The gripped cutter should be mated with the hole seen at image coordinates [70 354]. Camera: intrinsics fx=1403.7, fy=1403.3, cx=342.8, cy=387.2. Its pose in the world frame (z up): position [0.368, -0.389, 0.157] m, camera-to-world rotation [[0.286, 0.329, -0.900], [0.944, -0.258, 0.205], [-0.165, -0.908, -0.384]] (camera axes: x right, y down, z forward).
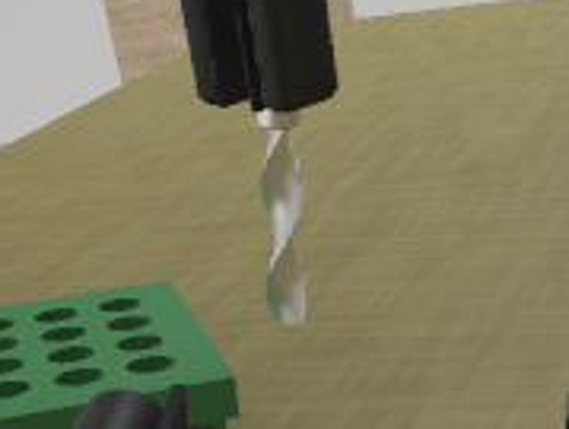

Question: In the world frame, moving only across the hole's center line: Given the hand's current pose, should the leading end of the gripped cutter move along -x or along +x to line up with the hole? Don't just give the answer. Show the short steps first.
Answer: Move right ≈ -42.5 mm, along [0.14, 0.99, -0.09]
Move farther from the camera ≈ 2.0 mm, along [-0.99, 0.14, -0.01]
x: -42.5 × 0.14 + 2.0 × -0.99 = -7.9 mm
Final answer: -x
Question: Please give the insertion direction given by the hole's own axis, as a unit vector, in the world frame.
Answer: [0.00, -0.09, -1.00]
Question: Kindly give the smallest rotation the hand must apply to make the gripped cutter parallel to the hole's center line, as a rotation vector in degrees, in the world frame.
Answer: [3, -1, 0]
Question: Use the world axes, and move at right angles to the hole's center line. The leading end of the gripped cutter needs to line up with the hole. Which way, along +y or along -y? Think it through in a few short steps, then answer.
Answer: Move right ≈ -42.5 mm, along [0.14, 0.99, -0.09]
Move farther from the camera ≈ 2.0 mm, along [-0.99, 0.14, -0.01]
y: -42.5 × 0.99 + 2.0 × 0.14 = -41.8 mm
Final answer: -y
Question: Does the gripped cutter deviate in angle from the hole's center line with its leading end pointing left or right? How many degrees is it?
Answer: Left, 3°
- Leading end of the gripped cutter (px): (287, 319)
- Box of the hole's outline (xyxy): [46, 346, 94, 363]
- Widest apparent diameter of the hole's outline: 48 px
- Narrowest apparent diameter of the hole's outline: 15 px
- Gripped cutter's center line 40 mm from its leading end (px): (278, 114)
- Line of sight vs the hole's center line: 71°
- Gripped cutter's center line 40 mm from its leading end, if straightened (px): (267, 114)
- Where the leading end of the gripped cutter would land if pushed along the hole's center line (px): (288, 330)
